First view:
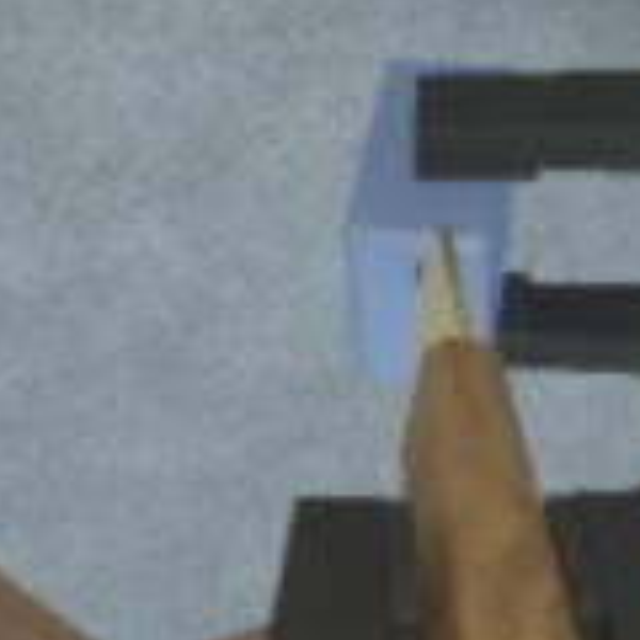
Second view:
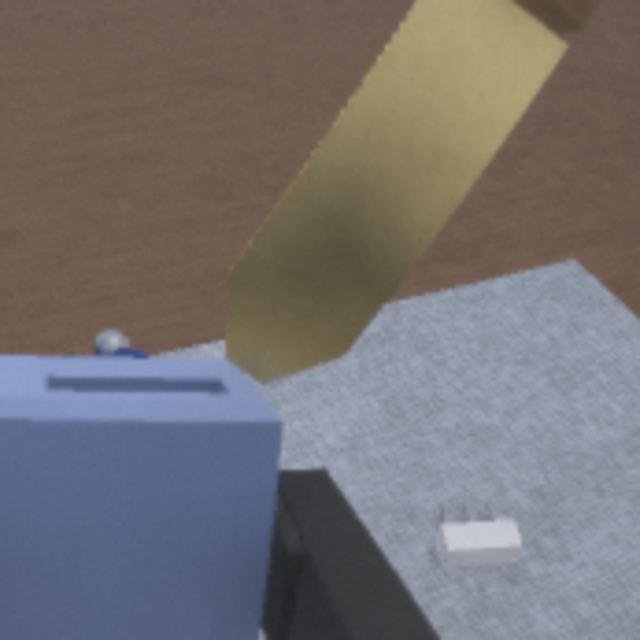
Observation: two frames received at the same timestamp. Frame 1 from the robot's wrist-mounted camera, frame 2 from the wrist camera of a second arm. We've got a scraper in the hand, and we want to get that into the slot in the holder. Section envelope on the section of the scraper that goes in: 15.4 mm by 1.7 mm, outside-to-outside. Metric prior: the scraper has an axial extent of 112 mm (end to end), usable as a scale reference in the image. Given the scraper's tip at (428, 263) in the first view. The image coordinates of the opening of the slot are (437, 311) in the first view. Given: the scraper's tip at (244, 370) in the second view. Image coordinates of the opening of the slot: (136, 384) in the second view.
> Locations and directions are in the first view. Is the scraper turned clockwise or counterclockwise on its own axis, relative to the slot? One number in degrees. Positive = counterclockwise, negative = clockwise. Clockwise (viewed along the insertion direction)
-12

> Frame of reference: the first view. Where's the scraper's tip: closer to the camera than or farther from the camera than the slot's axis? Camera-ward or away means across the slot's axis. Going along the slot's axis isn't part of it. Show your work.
The first view: tip at (428, 263), slot at (437, 311)
The second view: tip at (244, 370), slot at (136, 384)
Let g be the gap along the axis, d the offset away from the first view's camera, and s the offset to the right in the first view
s ≈ -2.6 mm
In the first view it looks -6.3 mm out along the axis: 0.77 g + 0.64 d + 0.01 s = -6.3
In the second view it looks 11.7 mm across the axis (right is positive): -1.0 d - 0.04 s = 11.7
Solving: g = 1.5 mm, d = -11.6 mm
Final answer: closer

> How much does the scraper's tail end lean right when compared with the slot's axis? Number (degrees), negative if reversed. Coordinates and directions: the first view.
+7

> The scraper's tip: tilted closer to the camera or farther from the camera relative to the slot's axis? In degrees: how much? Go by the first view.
farther, 32 degrees

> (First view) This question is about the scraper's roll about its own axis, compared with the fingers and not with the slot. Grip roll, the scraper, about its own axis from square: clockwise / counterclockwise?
clockwise
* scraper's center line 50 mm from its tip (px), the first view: (451, 407)
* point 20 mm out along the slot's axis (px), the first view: (415, 421)
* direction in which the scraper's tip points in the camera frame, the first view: [-0.01, -0.30, 0.95]
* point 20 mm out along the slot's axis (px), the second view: (144, 197)
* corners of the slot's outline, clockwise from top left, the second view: (45, 376), (220, 378), (230, 393), (46, 390)
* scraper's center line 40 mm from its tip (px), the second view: (463, 67)
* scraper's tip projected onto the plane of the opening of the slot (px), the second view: (243, 384)
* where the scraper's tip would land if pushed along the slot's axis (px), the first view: (430, 255)
